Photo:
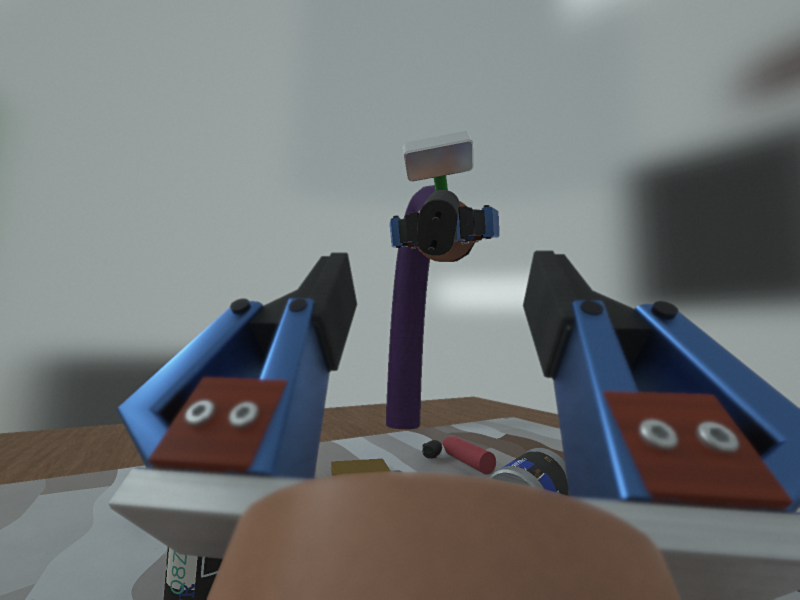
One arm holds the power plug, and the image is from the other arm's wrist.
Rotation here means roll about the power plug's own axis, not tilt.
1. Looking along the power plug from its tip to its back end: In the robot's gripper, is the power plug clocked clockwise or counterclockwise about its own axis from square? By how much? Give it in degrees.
14° clockwise
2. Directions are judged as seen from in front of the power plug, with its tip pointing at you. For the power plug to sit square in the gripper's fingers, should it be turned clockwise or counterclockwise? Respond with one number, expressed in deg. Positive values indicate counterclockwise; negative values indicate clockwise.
14
